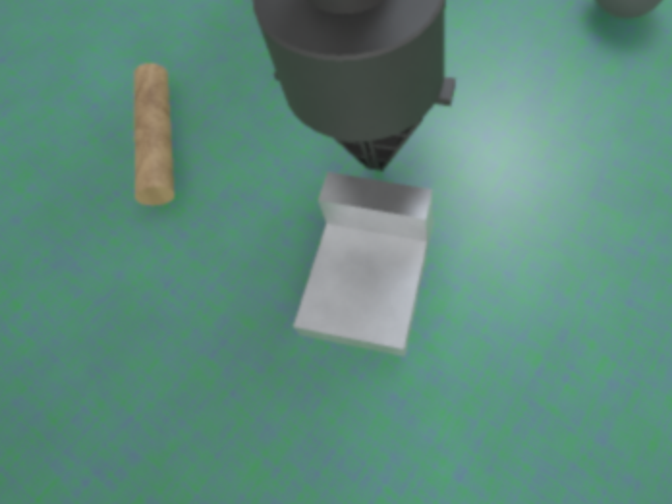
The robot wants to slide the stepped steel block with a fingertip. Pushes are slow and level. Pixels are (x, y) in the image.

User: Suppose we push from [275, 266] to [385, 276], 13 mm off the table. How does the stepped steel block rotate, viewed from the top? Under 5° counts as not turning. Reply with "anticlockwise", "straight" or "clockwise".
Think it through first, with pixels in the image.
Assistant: In the image, it goes mostly right.
The center of mass is at [371, 252].
The push's line passes below the center of mass.
Pushing right, below the center of mass, turns it counterclockwise.
Answer: anticlockwise
